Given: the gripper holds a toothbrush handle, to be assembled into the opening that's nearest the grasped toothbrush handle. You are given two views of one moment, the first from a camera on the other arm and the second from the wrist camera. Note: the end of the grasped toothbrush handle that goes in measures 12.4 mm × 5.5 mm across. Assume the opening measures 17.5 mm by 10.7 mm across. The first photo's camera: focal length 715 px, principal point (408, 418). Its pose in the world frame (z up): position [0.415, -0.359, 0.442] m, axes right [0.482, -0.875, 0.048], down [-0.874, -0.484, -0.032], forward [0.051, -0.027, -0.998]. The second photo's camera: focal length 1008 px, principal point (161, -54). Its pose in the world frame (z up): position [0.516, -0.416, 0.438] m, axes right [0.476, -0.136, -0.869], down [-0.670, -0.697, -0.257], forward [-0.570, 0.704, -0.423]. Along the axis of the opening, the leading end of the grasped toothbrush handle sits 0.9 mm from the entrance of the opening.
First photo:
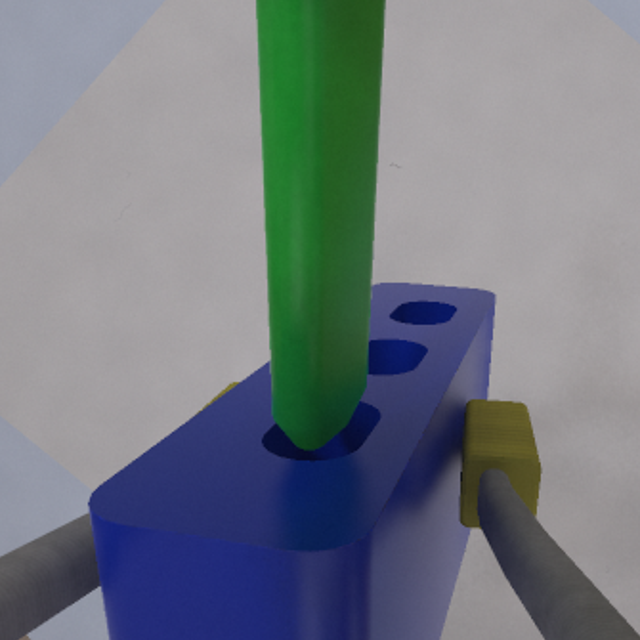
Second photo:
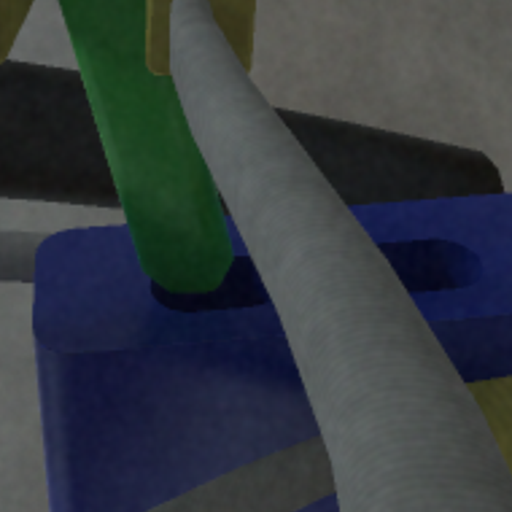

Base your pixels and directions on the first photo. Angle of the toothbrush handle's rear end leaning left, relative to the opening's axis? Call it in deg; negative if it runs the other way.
-1
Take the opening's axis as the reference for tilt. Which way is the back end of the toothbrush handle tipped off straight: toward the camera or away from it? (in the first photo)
The back end is tipped toward the camera.
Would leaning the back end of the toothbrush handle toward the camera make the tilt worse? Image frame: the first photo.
Yes
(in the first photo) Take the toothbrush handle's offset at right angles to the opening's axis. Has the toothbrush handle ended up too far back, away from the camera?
No
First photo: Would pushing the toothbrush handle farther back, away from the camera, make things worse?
No
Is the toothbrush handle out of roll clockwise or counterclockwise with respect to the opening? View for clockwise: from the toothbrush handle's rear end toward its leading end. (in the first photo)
clockwise
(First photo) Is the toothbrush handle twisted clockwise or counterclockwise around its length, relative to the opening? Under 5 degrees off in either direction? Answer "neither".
clockwise
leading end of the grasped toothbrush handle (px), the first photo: (321, 430)
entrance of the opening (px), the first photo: (324, 426)
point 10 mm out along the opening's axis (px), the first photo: (323, 338)
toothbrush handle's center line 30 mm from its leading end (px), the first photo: (323, 131)
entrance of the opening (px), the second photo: (216, 282)
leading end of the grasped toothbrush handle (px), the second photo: (193, 282)
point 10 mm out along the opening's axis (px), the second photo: (215, 218)
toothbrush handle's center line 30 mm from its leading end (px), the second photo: (140, 95)
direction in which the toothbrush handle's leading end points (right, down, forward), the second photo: [0.22, 0.88, 0.42]
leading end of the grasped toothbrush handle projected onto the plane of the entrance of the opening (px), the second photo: (193, 288)
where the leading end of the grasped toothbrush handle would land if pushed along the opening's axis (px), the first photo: (321, 438)
